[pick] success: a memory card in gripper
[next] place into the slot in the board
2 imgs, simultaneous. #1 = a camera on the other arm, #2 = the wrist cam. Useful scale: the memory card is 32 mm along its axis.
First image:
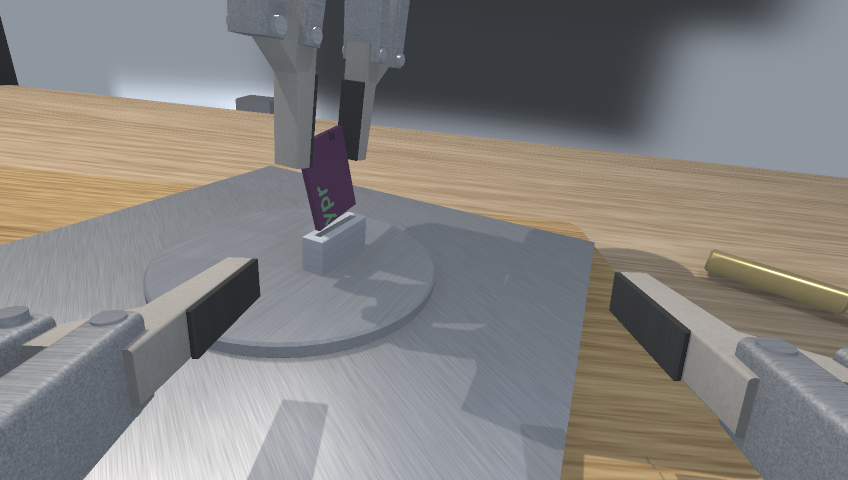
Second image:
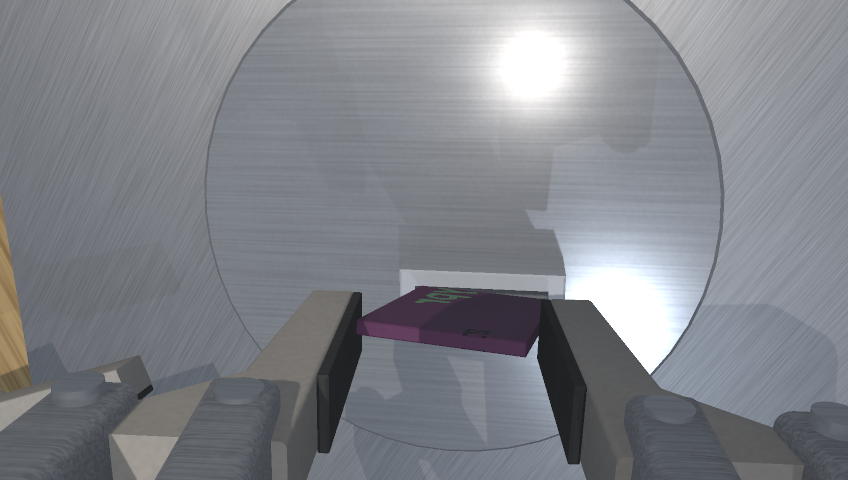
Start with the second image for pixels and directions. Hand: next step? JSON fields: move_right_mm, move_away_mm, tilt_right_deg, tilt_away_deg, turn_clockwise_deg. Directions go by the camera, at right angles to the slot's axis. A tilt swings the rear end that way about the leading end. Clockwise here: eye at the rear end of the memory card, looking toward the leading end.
{"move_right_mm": -1.0, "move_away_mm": 0.8, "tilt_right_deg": 10, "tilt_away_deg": 7, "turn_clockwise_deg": -2}
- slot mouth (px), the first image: (336, 225)
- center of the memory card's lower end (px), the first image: (336, 216)
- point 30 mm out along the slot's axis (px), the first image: (338, 147)
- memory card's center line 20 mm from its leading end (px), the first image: (326, 167)
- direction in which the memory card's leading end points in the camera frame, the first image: [0.10, 0.88, 0.47]
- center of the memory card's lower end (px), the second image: (485, 298)
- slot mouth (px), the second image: (480, 295)
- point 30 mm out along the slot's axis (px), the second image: (465, 363)
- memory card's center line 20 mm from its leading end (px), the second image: (459, 320)
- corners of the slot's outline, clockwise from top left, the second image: (415, 285), (548, 291), (548, 305), (415, 299)
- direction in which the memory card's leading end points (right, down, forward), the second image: [0.29, -0.10, 0.95]
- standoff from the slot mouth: 3.0 mm
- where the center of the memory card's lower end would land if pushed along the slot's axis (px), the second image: (486, 292)
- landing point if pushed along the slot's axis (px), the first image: (336, 224)
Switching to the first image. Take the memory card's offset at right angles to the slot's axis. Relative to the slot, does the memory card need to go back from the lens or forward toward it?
Forward toward the lens, 1.3 mm.
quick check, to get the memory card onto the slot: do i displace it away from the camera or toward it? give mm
toward the camera, 1.3 mm
